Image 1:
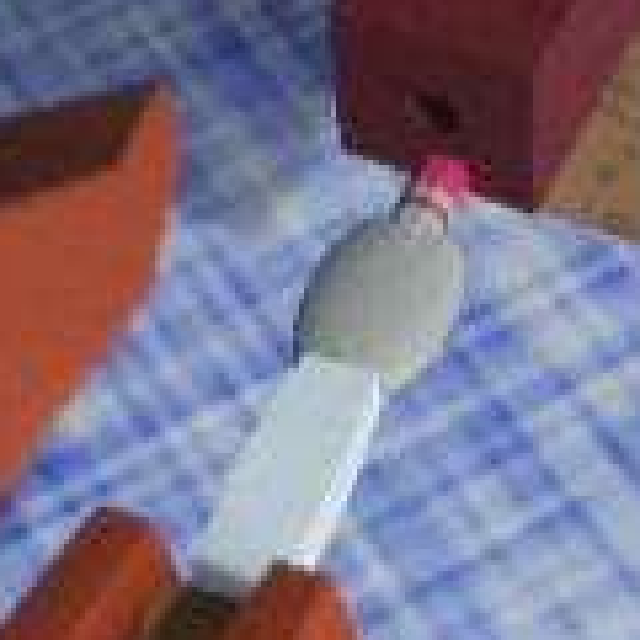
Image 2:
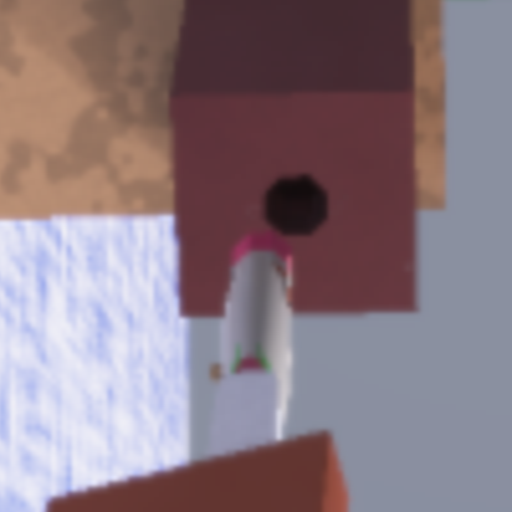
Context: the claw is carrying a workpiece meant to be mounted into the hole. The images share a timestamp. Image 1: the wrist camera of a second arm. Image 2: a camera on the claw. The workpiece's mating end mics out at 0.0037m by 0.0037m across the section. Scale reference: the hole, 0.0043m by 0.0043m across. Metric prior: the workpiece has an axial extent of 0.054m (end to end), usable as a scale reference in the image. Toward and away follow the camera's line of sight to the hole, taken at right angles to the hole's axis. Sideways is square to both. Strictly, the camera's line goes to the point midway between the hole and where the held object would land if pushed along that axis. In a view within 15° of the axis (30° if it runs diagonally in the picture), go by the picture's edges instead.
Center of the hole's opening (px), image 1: [432, 114]
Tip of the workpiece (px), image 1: [443, 171]
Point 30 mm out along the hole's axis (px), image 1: [241, 433]
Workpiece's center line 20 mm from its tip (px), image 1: [337, 389]
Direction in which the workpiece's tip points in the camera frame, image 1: [0.34, -0.72, 0.61]
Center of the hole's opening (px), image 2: [295, 205]
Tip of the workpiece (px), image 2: [262, 255]
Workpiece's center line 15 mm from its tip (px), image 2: [254, 376]
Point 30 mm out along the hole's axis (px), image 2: [282, 422]
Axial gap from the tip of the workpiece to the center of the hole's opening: 3.0 mm
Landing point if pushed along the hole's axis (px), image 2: [264, 236]
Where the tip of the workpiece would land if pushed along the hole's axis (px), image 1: [460, 141]

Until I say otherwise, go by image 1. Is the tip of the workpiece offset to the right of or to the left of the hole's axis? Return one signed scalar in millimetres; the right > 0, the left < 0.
2.8
